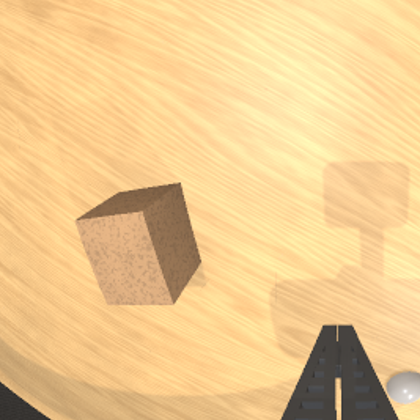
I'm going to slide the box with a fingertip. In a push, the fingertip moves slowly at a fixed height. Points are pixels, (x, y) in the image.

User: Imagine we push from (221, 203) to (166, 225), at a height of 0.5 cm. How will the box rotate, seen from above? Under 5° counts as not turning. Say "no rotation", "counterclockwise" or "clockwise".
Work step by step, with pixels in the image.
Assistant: In the image, it goes mostly left.
The center of mass is at (141, 243). Projected to the push's height, it's at (156, 229).
The push's line passes through the center of mass.
Pushing left, through the center of mass, slides it with almost no turn.
Answer: no rotation
